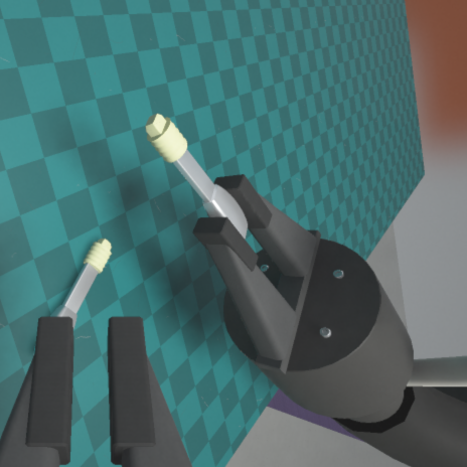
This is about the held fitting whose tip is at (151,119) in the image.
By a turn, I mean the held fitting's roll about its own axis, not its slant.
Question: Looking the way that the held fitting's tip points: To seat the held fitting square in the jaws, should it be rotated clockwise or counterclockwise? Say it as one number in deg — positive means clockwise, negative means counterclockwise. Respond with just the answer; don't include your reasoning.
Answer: -8
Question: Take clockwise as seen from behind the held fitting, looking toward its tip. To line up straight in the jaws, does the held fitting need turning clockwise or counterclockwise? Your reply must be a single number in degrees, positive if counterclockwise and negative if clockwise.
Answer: 8
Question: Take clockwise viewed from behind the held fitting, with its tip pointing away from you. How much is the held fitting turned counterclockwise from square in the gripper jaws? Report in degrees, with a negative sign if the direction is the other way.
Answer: -8
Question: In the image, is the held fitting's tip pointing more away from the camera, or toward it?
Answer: toward
